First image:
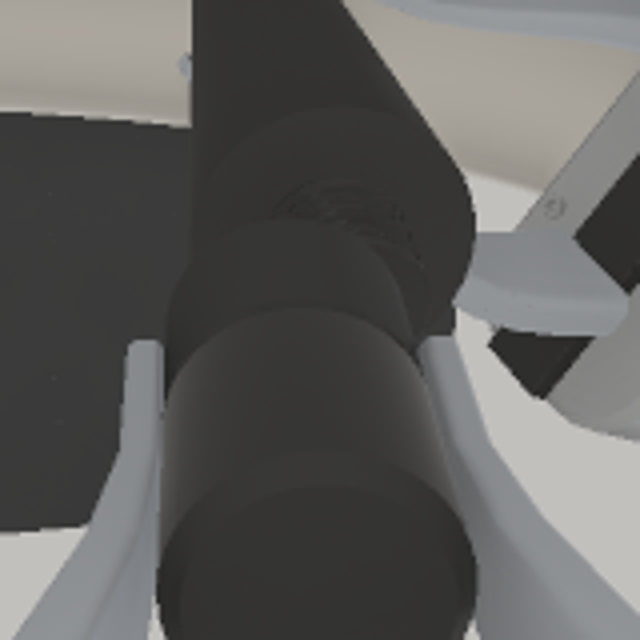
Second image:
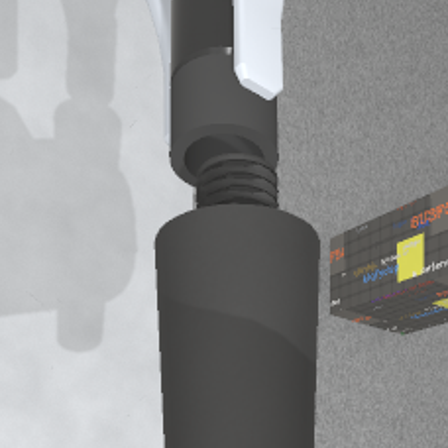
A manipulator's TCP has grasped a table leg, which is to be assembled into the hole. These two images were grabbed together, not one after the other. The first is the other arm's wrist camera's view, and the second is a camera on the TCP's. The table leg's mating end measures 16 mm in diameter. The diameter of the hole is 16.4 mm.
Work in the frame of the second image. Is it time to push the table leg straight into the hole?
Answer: No. Tilt the table leg's tail end 3.7° towards the camera, pivoting on its tip. Move the table leg 2.5 mm left and 7.3 mm away from the camera. Then guide it straight in.
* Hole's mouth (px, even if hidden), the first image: (286, 328)
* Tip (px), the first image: (355, 309)
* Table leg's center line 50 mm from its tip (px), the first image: (295, 118)
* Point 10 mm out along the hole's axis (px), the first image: (280, 280)
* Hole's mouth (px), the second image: (224, 160)
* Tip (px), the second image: (237, 174)
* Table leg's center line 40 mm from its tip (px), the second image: (238, 374)
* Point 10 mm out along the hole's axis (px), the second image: (224, 203)
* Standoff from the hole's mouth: 8.5 mm
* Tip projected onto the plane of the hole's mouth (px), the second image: (236, 136)
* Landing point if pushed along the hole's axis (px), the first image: (364, 351)
